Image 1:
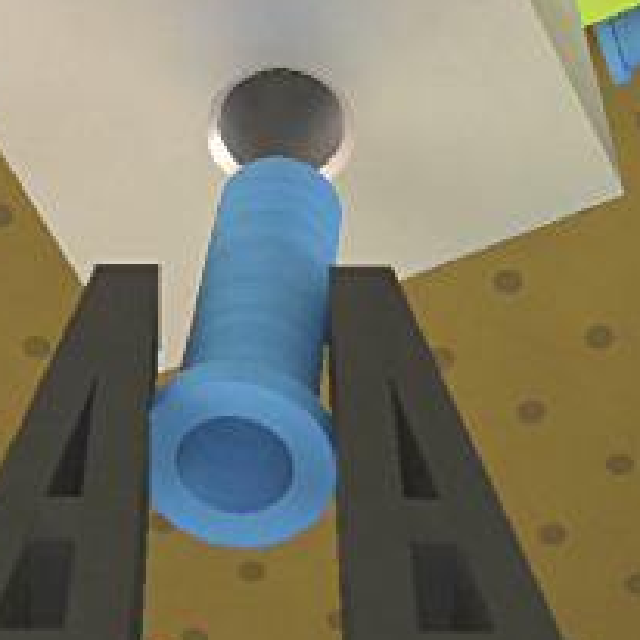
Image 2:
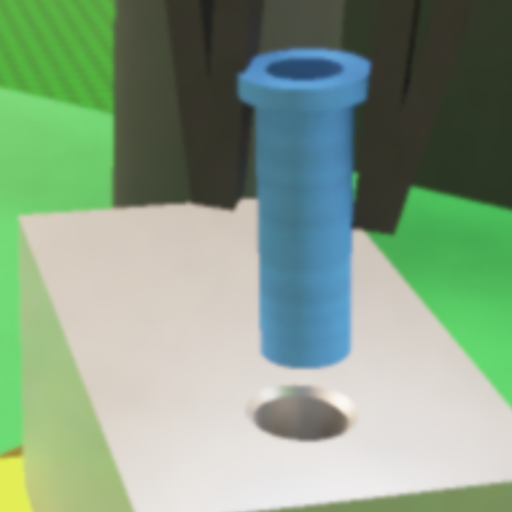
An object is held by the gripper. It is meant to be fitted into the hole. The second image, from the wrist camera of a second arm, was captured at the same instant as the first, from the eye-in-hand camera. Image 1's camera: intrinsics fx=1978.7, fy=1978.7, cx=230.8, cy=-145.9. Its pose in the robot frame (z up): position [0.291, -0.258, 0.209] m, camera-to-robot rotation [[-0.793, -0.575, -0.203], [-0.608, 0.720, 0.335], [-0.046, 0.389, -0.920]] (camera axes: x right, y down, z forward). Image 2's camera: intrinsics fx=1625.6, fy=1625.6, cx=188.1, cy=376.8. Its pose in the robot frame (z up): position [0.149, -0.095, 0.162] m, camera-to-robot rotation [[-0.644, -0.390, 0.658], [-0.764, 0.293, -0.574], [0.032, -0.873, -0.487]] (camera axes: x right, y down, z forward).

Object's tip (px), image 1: (279, 210)
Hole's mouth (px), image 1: (281, 130)
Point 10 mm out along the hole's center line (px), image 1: (277, 204)
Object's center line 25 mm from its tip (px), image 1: (239, 436)
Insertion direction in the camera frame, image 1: [0.05, -0.39, 0.92]
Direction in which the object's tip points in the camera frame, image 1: [0.12, -0.37, 0.92]
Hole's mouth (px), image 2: (301, 412)
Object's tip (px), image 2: (305, 348)
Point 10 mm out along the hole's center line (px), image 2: (308, 322)
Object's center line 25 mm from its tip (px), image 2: (304, 97)
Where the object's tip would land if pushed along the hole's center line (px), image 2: (299, 421)
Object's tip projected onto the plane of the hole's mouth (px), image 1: (282, 151)
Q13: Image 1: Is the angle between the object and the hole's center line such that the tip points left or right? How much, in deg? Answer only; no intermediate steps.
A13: Right, 4 deg
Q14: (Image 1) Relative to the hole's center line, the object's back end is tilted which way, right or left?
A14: Left
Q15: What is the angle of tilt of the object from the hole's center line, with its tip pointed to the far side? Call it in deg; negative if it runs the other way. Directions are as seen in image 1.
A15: +1
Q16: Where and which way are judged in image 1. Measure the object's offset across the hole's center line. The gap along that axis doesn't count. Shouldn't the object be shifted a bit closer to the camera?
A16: Yes
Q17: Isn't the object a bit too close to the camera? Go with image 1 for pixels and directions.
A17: No
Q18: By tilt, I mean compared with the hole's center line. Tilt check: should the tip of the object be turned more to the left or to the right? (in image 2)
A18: left
